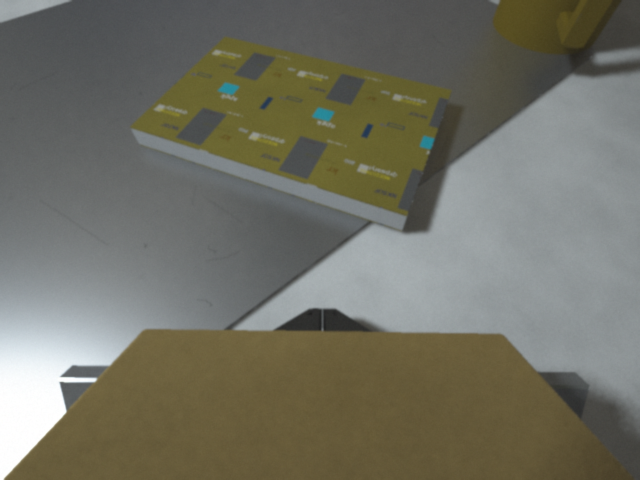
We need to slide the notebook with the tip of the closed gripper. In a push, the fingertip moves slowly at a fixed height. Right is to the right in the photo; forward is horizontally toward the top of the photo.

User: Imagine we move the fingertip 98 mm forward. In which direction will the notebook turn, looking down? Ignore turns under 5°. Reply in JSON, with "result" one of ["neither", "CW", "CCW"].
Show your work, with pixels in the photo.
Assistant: The push goes from [322, 317] to [321, 140].
In the photo, it goes mostly up.
The center of mass is at [298, 117].
The push's line passes right of the center of mass.
Pushing up, right of the center of mass, turns it counterclockwise.
Answer: {"result": "CCW"}
